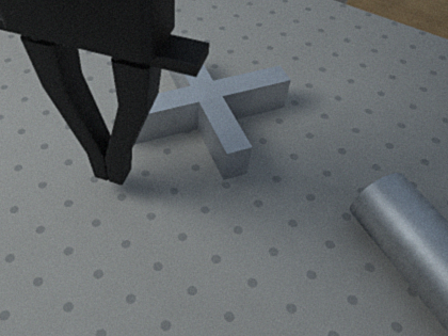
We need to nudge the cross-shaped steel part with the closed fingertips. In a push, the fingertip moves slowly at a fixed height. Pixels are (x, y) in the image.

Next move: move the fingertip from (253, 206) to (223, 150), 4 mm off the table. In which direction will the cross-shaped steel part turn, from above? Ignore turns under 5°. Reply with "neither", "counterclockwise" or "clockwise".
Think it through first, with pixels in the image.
In the image, it goes mostly up.
The center of mass is at (205, 105). Projected to the push's height, it's at (204, 113).
The push's line passes through the center of mass.
Pushing up, through the center of mass, slides it with almost no turn.
Answer: neither
